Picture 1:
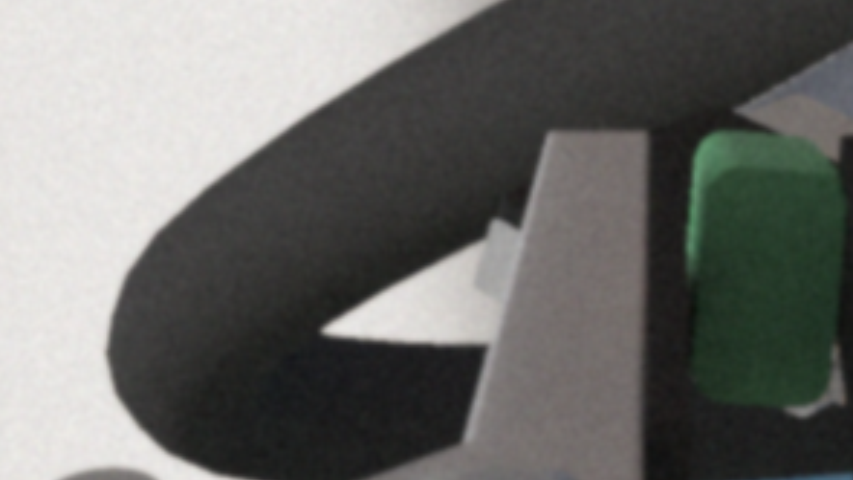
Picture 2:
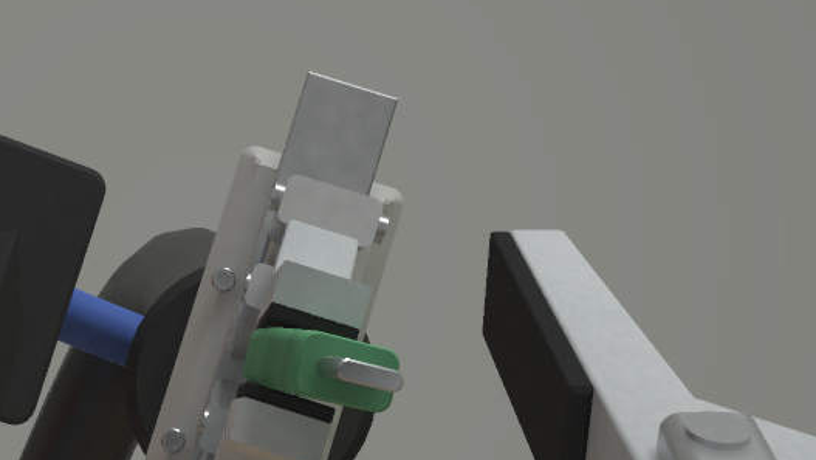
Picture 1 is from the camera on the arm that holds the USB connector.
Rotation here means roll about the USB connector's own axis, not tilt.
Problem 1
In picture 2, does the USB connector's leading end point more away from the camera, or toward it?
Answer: toward
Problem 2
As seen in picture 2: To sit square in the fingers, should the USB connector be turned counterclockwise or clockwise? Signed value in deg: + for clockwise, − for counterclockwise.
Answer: 4
